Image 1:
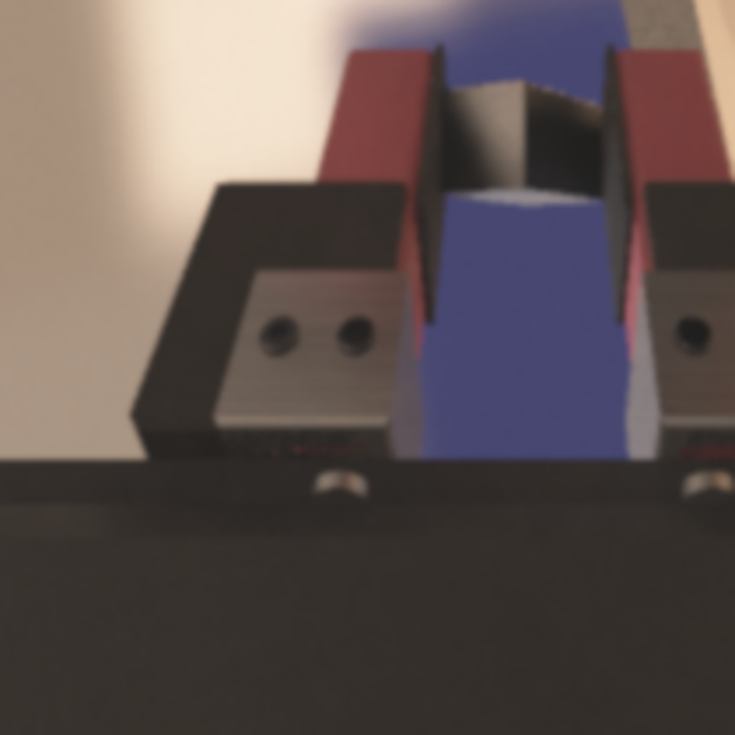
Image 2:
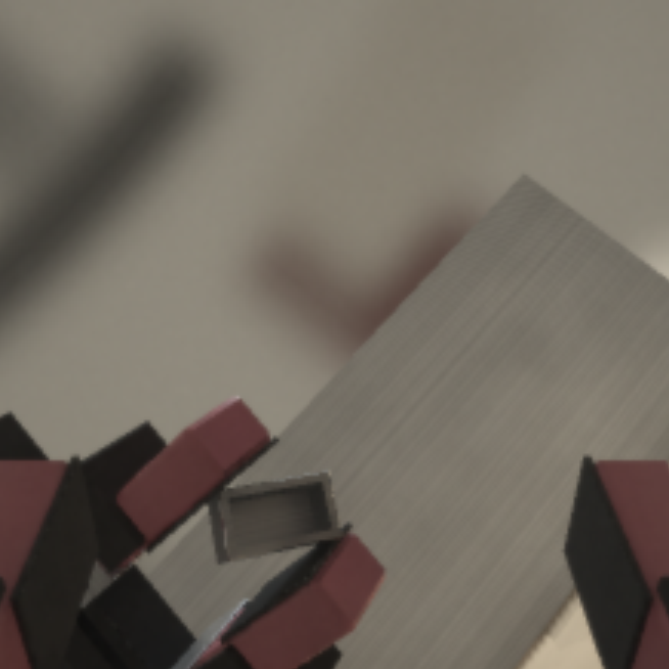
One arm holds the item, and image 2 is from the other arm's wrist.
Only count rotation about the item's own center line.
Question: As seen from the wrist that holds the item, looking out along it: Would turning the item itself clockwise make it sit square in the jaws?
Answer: yes

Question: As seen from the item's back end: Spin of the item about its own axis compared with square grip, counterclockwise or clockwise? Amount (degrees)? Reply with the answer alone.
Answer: counterclockwise, 31°

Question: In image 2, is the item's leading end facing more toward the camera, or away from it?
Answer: toward

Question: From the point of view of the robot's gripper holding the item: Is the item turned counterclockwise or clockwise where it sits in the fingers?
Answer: counterclockwise
